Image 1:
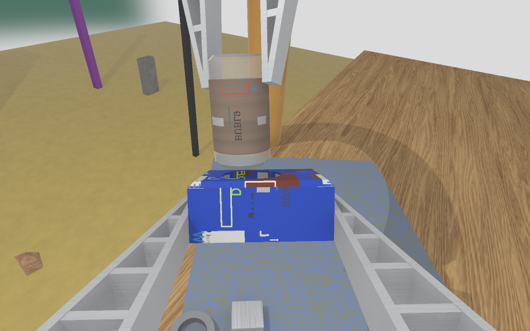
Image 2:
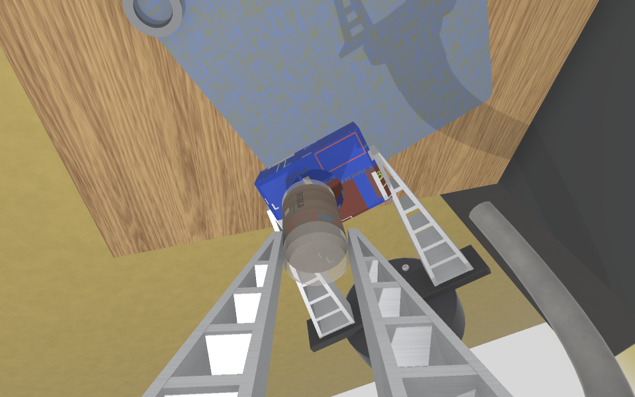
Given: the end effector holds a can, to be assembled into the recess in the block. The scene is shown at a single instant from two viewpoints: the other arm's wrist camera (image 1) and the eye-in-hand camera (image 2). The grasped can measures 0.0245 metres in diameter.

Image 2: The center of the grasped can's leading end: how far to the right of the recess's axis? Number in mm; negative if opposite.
-4.1
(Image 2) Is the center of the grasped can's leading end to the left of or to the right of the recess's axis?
left
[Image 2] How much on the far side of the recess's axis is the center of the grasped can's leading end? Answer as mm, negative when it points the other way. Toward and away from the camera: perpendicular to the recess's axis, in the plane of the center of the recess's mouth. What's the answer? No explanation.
0.7
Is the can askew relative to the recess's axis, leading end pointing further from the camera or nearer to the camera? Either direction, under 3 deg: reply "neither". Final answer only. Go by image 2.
nearer
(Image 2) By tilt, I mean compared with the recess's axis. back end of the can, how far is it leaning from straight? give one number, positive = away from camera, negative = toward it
+10.3°
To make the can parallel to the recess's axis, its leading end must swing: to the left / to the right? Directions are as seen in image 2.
right
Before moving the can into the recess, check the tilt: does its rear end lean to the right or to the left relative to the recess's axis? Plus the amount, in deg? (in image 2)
right, 4.1 deg
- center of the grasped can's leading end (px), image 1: (242, 162)
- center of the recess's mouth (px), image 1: (251, 174)
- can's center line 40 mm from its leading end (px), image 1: (238, 67)
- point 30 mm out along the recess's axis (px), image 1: (250, 105)
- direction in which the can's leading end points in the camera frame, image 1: [0.03, 0.95, 0.30]
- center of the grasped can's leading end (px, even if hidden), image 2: (308, 200)
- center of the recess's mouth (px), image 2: (317, 195)
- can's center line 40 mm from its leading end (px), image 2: (316, 255)
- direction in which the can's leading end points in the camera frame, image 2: [-0.10, -0.49, 0.86]
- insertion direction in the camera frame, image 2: [-0.02, -0.33, 0.94]
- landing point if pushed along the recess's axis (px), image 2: (308, 197)
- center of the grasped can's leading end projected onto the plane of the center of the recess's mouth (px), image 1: (243, 174)
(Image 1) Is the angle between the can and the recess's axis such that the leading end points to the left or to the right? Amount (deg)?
right, 1.5 deg
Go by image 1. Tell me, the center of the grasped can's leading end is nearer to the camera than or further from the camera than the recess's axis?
further
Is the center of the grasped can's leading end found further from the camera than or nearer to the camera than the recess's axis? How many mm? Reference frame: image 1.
further, 1.4 mm
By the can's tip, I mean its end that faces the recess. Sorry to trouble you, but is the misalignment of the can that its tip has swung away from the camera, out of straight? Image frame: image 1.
Yes
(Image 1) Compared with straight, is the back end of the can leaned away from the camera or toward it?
Toward the camera
